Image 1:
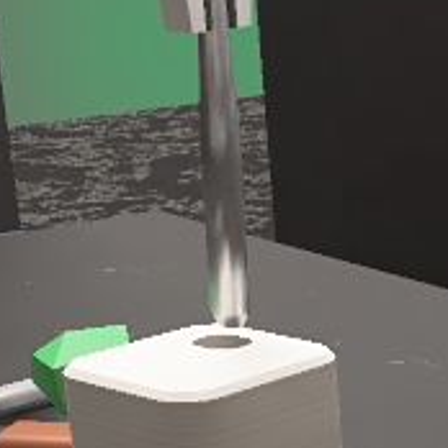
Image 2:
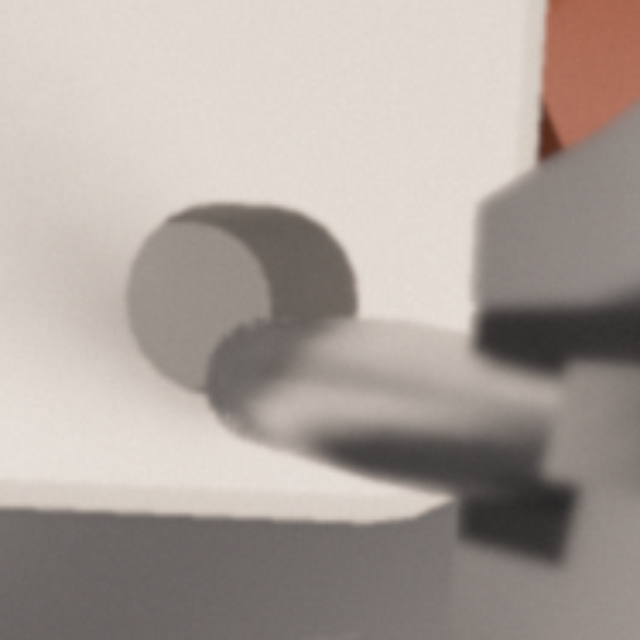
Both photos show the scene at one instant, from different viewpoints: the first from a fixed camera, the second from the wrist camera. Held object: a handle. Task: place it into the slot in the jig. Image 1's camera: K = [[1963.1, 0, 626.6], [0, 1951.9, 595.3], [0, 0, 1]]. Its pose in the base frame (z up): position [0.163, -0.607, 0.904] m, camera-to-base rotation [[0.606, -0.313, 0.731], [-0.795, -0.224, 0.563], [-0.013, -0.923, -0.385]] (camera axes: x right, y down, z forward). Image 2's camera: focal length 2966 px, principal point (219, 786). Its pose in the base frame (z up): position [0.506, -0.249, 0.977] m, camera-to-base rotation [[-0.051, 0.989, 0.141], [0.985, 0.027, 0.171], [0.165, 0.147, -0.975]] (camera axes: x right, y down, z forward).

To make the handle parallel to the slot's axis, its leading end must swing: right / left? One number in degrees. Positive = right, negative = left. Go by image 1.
1.9

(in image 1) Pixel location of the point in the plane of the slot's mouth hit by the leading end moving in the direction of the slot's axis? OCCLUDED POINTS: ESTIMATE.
(232, 335)

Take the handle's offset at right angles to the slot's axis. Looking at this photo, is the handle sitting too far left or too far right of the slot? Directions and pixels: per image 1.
It's sitting too far right.

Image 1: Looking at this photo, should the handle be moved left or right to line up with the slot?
It should be moved left.

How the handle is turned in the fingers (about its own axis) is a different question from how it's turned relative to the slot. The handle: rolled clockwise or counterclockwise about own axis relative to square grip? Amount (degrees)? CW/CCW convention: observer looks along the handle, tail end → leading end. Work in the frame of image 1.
Clockwise, 9.5 degrees

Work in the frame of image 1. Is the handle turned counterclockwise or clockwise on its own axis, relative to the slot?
Clockwise

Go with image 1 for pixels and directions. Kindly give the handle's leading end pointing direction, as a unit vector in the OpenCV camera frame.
[-0.02, 0.92, 0.40]

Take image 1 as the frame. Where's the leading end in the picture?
(231, 325)

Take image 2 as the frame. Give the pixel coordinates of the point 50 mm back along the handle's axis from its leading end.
(414, 407)

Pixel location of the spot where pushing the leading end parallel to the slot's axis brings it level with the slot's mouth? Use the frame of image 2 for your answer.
(273, 385)

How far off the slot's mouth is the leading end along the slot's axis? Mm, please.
3.0 mm

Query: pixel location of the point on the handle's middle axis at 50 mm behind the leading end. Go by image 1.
(220, 137)

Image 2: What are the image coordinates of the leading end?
(280, 385)

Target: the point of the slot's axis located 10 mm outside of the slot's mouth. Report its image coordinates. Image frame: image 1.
(218, 305)

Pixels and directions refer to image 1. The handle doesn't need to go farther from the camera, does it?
No, it doesn't.

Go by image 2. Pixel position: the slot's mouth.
(243, 300)

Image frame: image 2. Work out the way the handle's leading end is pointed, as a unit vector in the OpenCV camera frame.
[-0.12, -0.16, 0.98]

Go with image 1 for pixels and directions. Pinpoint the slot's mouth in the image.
(221, 341)

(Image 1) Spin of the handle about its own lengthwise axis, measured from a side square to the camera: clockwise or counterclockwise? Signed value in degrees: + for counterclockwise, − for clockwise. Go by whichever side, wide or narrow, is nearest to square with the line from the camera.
31.9

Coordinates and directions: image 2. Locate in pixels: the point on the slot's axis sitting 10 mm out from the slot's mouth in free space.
(268, 298)

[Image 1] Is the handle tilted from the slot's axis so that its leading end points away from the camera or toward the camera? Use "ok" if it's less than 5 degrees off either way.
ok

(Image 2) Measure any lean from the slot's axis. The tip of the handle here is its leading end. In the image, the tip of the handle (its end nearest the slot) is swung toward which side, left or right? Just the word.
right

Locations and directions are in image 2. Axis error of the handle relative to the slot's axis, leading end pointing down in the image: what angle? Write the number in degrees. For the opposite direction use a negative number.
-0.4

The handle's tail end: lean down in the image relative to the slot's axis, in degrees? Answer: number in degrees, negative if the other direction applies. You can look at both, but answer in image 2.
0.4

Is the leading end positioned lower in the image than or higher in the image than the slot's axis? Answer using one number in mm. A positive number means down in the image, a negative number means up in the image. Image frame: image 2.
5.9

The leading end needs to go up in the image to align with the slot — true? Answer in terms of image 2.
Yes
